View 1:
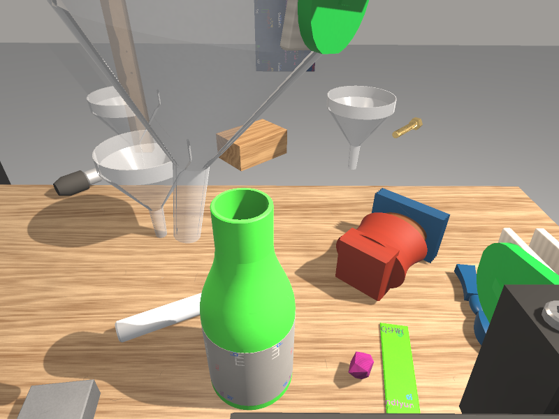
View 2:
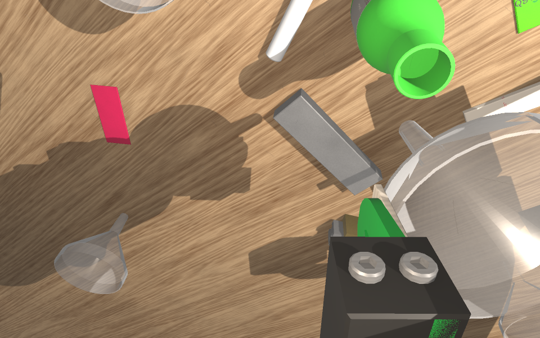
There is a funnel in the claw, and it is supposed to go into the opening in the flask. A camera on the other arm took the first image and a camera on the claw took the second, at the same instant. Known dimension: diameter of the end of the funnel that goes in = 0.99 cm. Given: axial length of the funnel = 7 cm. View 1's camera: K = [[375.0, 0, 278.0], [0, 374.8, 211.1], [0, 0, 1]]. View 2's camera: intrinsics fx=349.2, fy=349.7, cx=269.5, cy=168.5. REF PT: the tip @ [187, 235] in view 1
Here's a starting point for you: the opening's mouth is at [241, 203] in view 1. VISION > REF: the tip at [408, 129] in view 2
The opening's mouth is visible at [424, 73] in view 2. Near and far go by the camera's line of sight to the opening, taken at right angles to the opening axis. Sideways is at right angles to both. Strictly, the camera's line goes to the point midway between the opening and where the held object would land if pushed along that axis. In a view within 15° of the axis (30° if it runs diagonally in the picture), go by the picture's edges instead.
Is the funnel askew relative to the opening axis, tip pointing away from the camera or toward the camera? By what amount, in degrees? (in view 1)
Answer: 1° toward

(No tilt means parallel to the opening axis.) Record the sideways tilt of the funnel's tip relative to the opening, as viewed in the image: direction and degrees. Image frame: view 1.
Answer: Left, 10°

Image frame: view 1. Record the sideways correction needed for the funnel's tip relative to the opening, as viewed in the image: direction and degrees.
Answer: Right, 10°

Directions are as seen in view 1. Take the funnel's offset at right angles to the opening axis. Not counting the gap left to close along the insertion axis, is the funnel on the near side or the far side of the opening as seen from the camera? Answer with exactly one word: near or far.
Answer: near

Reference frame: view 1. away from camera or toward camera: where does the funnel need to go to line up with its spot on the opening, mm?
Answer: away from camera, 15.5 mm

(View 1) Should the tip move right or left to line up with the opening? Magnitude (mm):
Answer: 18.6 mm right

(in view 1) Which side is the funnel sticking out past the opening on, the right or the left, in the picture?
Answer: left

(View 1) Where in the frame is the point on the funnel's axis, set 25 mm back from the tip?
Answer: [191, 161]

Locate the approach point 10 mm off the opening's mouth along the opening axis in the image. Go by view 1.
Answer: [240, 178]

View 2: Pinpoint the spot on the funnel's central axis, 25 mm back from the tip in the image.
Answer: [431, 156]

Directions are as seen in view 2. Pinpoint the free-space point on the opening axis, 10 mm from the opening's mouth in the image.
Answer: [430, 83]

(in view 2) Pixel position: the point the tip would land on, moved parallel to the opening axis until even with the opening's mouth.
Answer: [407, 128]

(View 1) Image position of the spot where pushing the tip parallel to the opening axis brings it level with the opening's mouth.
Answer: [187, 237]

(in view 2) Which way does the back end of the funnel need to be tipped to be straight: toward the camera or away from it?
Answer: The back end needs to be tipped away from the camera.

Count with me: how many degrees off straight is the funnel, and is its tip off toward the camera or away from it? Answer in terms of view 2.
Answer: 4 degrees, away from the camera.
